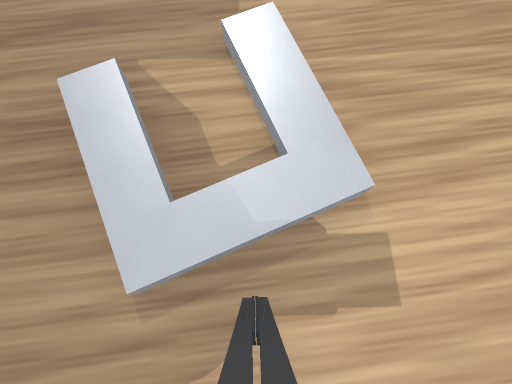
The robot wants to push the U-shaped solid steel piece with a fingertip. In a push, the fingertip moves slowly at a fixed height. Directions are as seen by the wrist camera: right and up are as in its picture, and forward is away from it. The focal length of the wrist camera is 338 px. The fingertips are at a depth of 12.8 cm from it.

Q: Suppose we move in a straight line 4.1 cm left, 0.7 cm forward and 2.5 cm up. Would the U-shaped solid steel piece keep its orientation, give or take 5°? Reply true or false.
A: false

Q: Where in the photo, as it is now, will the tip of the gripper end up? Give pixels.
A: [151, 232]

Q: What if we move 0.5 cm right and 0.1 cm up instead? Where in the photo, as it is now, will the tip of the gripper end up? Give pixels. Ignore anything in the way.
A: [267, 299]
